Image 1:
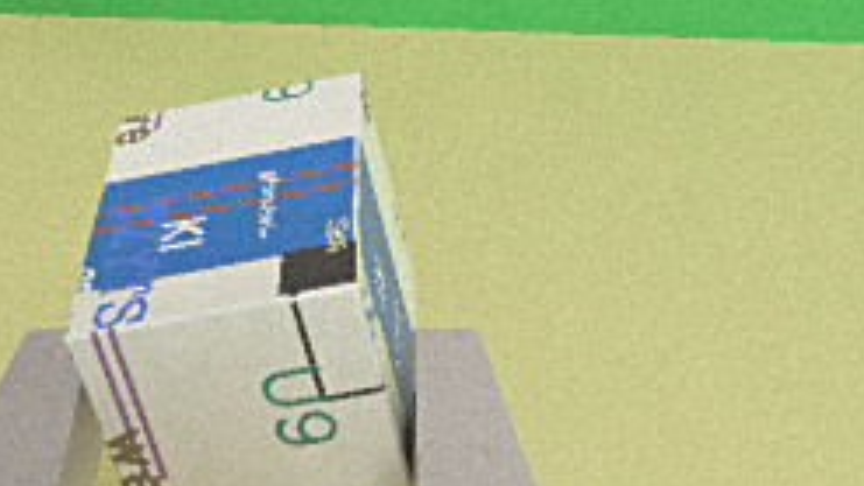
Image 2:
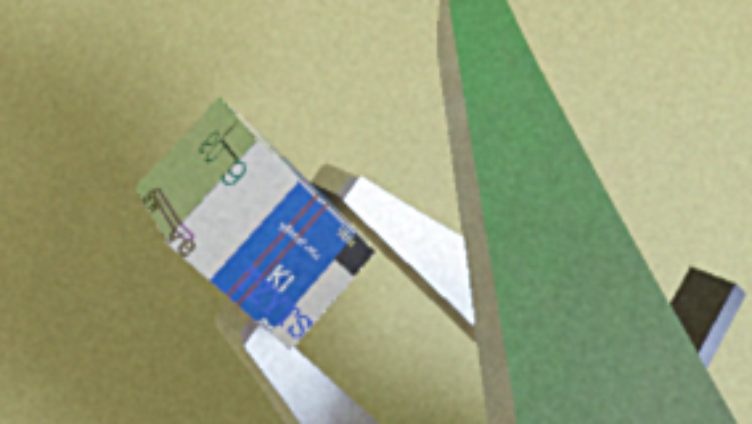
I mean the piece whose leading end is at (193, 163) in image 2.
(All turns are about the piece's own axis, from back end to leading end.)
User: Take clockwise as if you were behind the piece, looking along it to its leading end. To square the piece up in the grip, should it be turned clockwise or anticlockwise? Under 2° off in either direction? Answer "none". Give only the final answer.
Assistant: Clockwise
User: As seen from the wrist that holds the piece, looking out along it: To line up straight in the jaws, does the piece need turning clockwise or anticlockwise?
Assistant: Clockwise
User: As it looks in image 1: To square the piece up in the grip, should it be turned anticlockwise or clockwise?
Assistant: Clockwise
